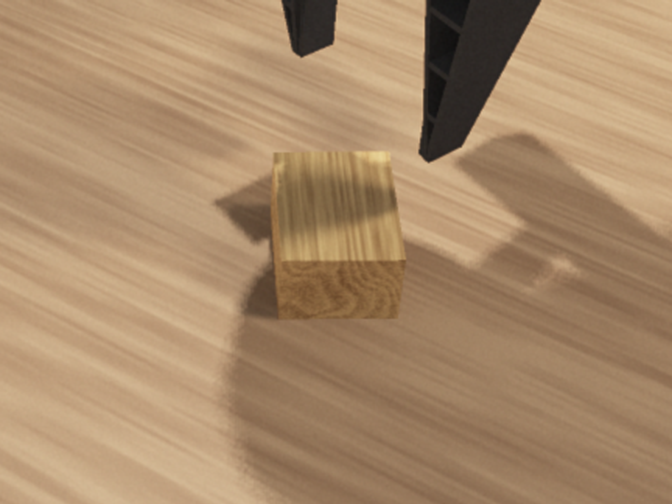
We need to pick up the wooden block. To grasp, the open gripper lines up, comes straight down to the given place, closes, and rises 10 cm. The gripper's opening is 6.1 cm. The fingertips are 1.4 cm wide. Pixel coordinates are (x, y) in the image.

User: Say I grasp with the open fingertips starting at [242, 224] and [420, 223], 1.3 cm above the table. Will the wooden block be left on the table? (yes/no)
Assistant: no
